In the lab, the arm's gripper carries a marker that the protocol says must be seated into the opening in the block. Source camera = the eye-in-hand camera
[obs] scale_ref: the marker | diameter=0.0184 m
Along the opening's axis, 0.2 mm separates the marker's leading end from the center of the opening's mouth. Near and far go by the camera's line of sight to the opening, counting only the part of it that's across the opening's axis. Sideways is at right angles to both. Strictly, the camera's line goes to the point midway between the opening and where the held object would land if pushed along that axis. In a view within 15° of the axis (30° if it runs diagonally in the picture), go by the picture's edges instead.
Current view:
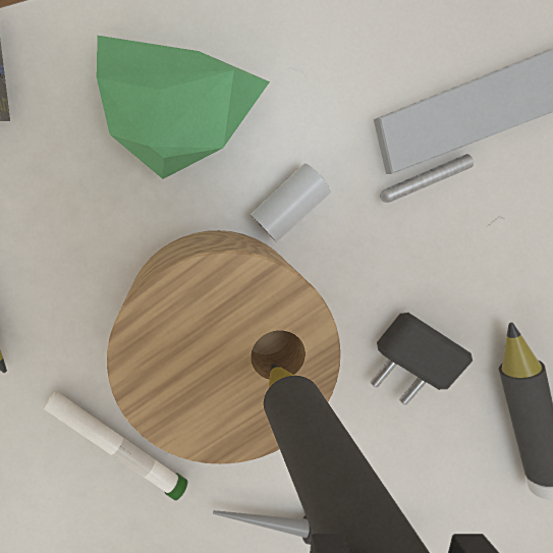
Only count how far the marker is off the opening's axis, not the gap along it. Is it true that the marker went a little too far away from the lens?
Yes
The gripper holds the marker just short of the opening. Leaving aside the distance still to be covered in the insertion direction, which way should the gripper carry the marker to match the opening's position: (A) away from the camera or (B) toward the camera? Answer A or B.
B
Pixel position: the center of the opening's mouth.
(278,355)
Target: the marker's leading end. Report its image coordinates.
(273,366)
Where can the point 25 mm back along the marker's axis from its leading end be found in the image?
(291,400)
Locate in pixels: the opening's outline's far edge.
(288,378)
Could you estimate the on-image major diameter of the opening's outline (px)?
55 px
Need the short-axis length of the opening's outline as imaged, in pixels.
49 px
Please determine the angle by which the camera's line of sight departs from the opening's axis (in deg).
27 degrees
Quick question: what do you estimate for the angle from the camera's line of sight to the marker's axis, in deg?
29 degrees
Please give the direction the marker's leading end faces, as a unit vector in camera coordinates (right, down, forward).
[-0.06, -0.31, 0.95]
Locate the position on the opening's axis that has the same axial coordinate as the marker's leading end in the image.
(278,356)
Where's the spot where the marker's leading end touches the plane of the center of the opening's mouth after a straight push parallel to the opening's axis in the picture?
(273,365)
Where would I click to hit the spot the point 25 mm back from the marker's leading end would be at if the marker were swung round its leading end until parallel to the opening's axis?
(288,400)
